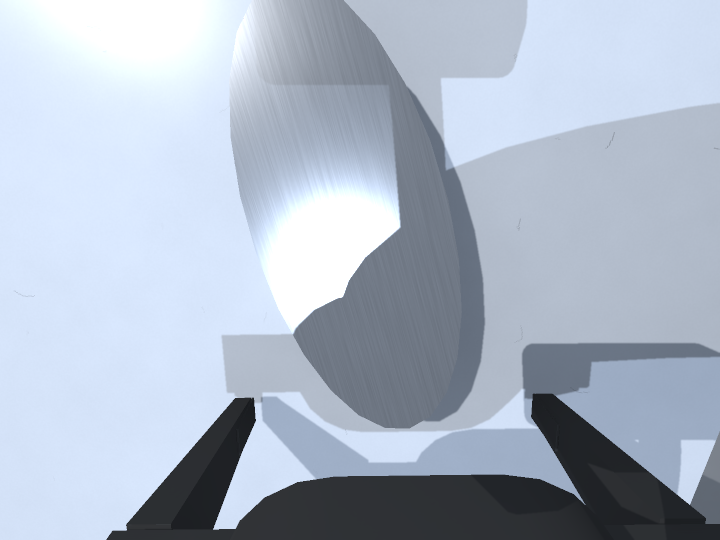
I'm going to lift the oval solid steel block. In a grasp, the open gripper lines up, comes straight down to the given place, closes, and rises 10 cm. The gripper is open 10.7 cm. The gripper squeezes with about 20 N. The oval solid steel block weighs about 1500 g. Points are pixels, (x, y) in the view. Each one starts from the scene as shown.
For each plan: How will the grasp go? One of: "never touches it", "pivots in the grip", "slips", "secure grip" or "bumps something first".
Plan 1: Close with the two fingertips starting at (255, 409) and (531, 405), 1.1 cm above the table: slips
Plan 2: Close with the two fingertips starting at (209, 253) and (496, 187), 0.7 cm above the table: secure grip
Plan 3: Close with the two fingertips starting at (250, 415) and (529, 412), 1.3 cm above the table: slips
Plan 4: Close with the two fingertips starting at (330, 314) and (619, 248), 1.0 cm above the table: bumps something first
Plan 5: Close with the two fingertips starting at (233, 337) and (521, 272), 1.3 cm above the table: pivots in the grip
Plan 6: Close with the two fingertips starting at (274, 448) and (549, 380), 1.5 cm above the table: slips
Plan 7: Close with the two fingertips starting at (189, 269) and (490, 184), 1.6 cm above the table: secure grip
